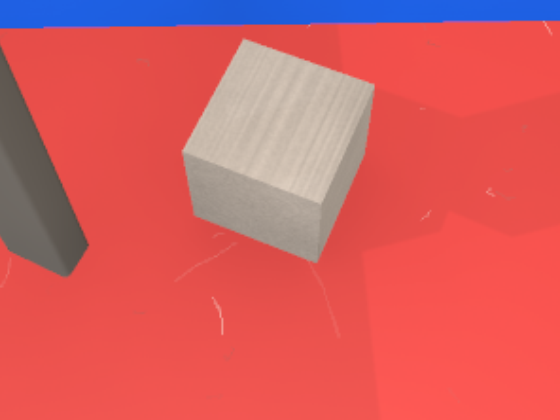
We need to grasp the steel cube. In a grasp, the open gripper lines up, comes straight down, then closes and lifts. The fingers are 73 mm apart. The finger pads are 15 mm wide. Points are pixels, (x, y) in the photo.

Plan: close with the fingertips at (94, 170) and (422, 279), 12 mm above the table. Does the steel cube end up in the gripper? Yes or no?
Yes
